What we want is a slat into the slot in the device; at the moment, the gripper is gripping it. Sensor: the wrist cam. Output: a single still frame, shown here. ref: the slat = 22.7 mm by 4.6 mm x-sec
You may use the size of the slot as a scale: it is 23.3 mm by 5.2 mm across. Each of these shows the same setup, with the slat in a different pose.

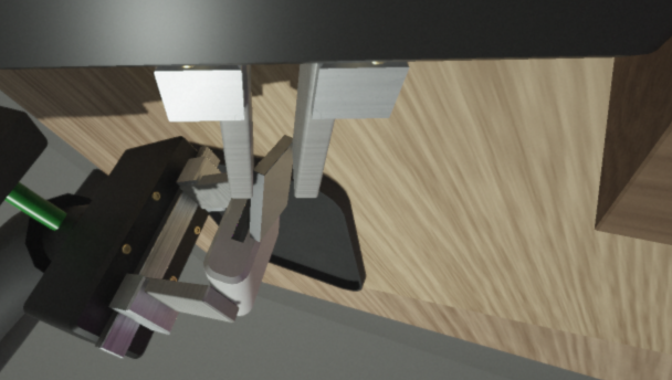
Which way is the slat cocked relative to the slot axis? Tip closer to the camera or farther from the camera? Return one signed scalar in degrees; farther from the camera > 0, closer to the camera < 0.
-12
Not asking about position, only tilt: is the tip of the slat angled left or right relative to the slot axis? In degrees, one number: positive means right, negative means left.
-3
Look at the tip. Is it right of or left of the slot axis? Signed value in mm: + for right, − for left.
8.9
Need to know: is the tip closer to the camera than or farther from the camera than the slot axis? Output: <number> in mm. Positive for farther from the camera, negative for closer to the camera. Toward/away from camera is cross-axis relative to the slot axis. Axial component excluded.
-3.7
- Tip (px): [268, 220]
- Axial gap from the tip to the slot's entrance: 2.6 mm

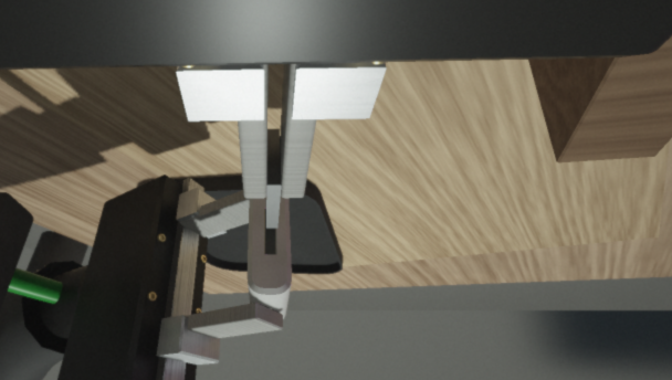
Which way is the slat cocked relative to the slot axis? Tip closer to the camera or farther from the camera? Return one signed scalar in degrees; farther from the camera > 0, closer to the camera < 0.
5
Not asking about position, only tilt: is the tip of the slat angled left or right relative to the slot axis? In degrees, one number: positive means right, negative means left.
0
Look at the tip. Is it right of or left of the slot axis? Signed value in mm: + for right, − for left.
0.1
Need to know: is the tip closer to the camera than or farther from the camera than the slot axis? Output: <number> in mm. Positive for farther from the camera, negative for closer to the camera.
3.0
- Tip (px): [271, 203]
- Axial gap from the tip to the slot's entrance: 18.8 mm

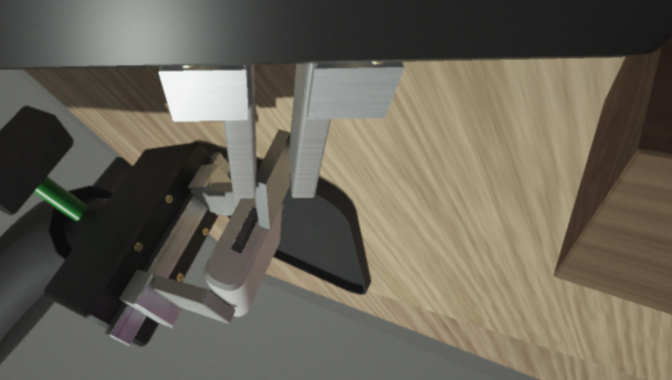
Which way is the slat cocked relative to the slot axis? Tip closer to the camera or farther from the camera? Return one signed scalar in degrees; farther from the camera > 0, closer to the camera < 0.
1
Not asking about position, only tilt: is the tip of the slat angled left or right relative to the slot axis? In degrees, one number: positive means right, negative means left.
2
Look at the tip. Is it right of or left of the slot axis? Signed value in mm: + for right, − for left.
12.7
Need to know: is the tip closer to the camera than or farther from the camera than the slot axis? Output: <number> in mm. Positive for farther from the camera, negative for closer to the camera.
2.3
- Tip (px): [275, 204]
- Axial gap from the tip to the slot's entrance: 18.0 mm

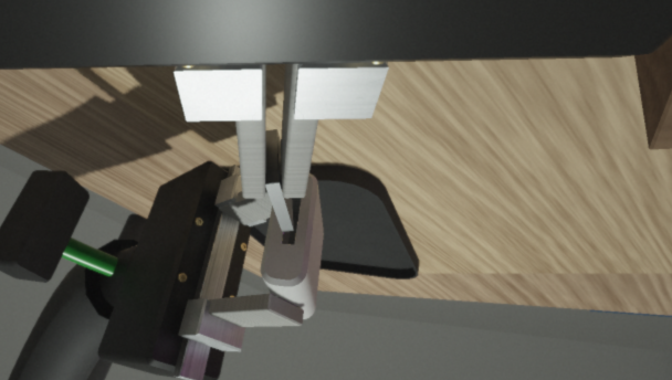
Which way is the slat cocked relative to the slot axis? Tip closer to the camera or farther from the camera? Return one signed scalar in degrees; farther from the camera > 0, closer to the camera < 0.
1
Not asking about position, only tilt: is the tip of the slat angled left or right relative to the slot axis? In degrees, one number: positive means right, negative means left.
1
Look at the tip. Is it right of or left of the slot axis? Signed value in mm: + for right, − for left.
-0.7
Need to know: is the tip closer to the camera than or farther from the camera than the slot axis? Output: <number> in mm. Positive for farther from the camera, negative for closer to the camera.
1.7
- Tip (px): [286, 206]
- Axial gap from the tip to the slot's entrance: 8.1 mm

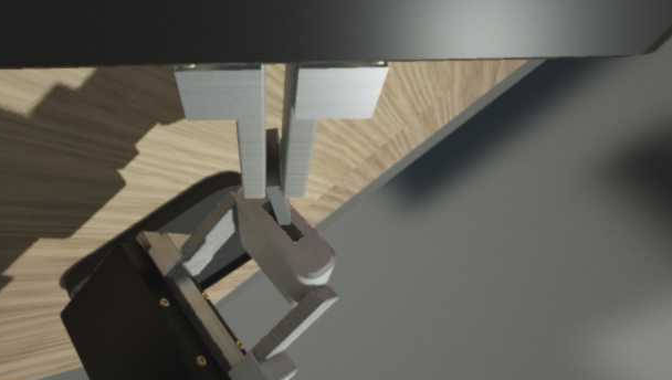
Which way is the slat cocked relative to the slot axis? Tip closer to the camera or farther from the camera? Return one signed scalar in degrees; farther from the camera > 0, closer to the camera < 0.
7
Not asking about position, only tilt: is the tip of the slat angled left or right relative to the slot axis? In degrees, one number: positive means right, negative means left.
9
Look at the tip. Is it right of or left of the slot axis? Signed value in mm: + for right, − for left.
0.0
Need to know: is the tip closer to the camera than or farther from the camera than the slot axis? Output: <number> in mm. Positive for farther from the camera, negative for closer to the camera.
3.2
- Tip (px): [284, 199]
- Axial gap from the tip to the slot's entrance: 12.4 mm

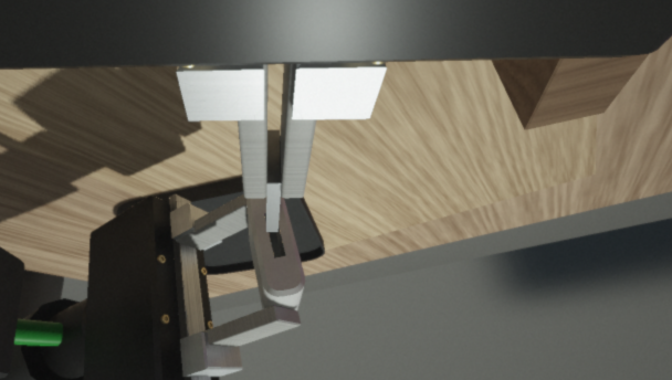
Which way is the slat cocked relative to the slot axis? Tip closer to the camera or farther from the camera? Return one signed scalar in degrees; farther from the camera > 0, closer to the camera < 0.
0
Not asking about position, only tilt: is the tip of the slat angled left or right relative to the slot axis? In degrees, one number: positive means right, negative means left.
0
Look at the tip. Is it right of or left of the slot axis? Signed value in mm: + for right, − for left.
-1.8
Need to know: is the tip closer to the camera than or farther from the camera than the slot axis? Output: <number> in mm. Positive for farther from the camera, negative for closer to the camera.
0.3
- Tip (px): [271, 207]
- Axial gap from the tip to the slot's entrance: 24.4 mm

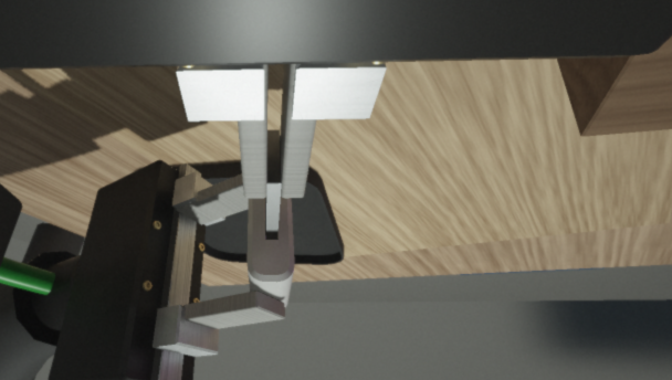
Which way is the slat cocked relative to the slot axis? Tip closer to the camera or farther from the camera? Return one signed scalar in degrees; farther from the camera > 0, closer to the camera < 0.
0
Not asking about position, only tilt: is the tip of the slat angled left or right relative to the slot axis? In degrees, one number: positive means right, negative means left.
0
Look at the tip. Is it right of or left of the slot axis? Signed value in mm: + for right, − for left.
0.0
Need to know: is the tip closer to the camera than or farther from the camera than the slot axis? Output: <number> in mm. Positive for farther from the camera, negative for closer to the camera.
0.0
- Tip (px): [271, 207]
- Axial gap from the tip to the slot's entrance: 6.2 mm
